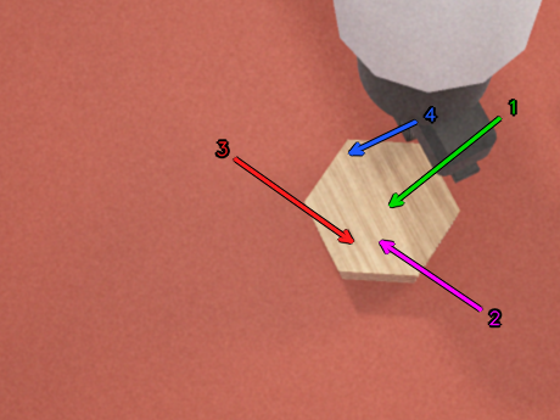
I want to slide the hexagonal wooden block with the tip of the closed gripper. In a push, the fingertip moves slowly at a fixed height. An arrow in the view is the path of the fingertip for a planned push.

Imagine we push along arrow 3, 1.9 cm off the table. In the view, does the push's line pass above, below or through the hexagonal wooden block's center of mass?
Below it

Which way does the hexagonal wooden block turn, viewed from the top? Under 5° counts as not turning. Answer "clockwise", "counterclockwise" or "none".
counterclockwise
